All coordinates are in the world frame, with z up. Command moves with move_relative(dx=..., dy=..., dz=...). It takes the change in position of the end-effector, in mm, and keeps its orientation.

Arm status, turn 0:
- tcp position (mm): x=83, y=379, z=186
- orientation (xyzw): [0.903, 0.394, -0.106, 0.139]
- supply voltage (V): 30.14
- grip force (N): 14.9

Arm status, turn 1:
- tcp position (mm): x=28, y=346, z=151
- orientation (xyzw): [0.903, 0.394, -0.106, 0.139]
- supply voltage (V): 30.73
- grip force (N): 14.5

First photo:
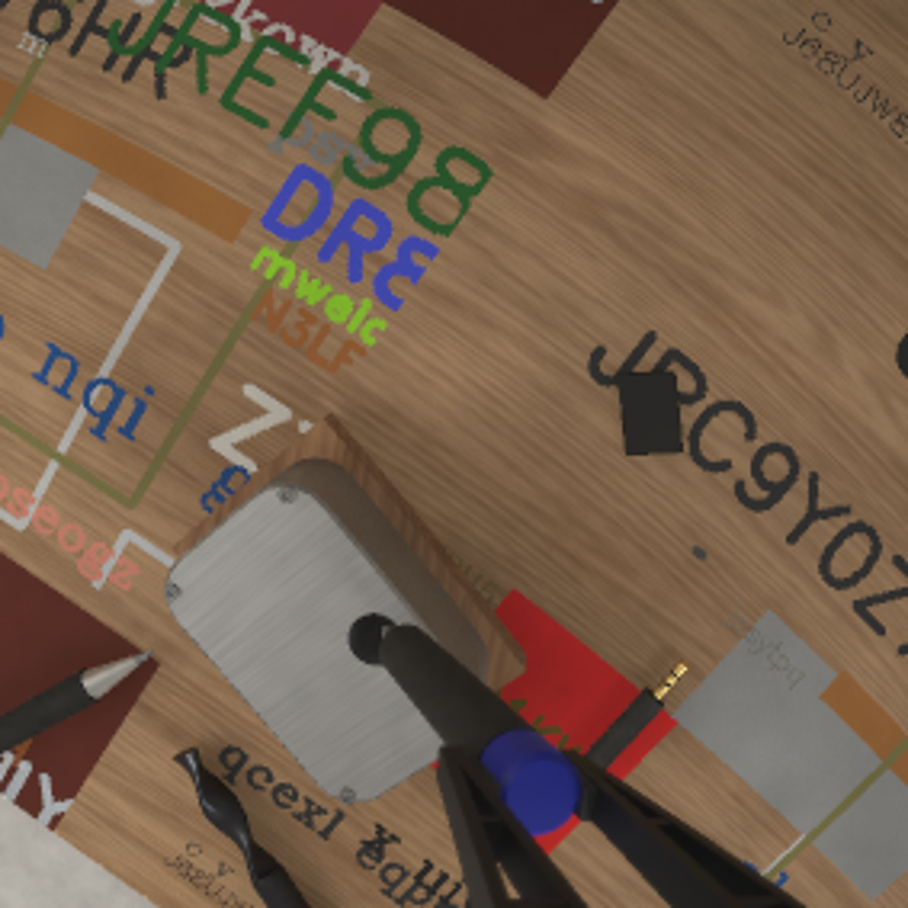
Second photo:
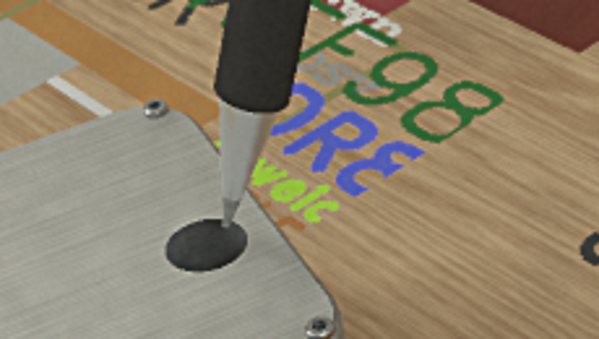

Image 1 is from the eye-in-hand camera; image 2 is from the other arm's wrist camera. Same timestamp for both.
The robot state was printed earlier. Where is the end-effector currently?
x=28, y=346, z=151
